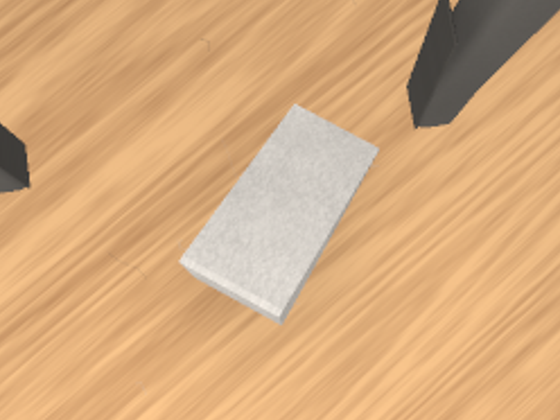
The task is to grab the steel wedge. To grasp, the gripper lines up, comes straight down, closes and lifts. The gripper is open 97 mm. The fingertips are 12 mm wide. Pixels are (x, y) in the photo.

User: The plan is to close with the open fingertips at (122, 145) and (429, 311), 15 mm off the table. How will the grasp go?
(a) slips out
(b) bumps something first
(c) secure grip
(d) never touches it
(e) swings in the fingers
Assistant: c
